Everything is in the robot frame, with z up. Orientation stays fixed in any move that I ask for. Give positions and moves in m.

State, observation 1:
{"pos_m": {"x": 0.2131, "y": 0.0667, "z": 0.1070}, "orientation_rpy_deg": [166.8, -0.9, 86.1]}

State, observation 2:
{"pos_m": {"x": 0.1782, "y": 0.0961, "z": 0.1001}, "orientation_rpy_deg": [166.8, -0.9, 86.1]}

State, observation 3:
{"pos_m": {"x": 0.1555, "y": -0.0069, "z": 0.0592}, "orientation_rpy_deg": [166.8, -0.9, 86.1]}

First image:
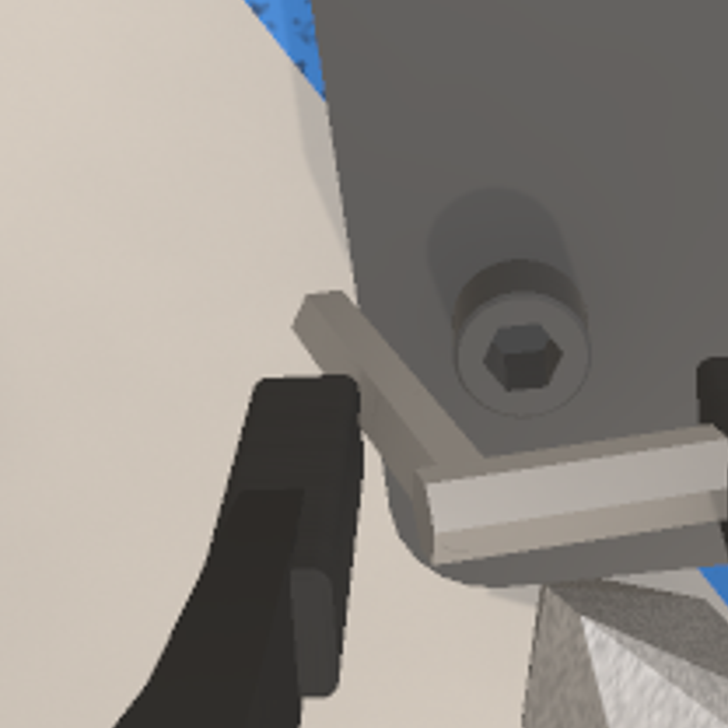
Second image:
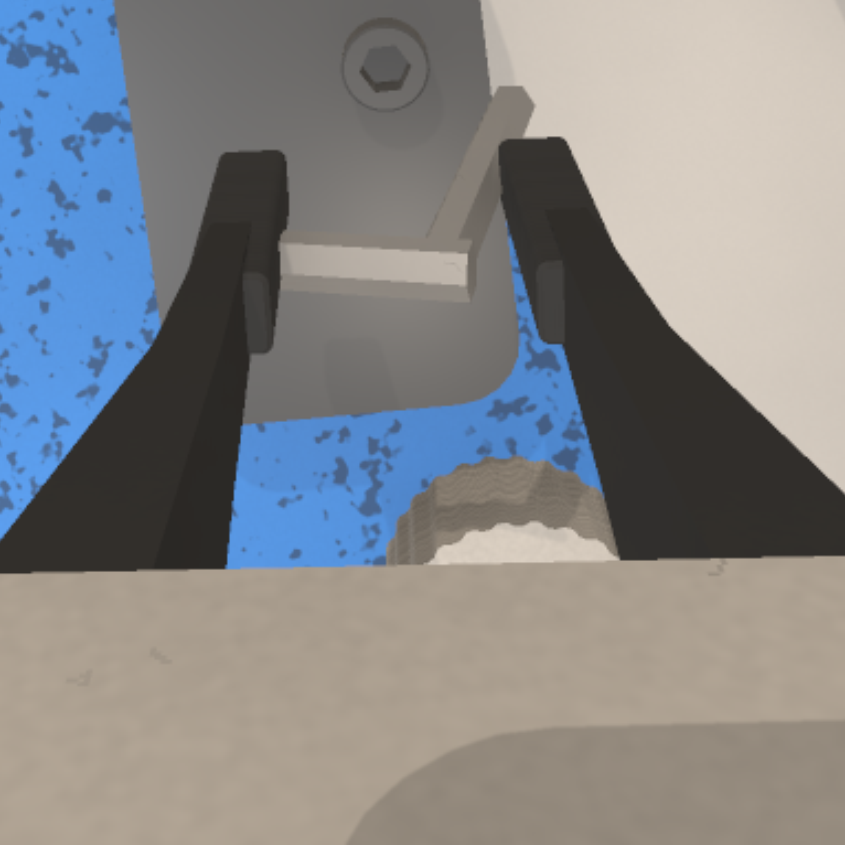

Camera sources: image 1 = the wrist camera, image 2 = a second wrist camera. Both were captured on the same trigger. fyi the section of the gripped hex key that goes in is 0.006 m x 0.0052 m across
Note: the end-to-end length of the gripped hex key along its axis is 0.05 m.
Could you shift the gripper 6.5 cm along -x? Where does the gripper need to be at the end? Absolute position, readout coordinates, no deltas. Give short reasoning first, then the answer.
Now at {"x": 0.1555, "y": -0.0069, "z": 0.0592}
Move by {"x": -0.0650, "y": 0.0000, "z": 0.0000}
x: 0.1555 - 0.0650 = 0.0905
y: -0.0069 + 0.0000 = -0.0069
z: 0.0592 + 0.0000 = 0.0592
So: {"x": 0.0905, "y": -0.0069, "z": 0.0592}
